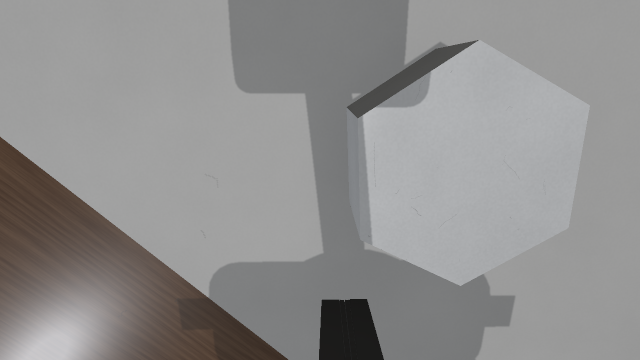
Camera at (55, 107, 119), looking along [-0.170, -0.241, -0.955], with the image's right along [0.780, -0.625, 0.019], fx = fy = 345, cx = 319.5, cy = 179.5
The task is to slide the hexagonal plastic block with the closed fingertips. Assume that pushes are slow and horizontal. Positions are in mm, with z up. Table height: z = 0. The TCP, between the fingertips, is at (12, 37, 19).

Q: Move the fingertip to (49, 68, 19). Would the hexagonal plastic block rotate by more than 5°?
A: Yes.
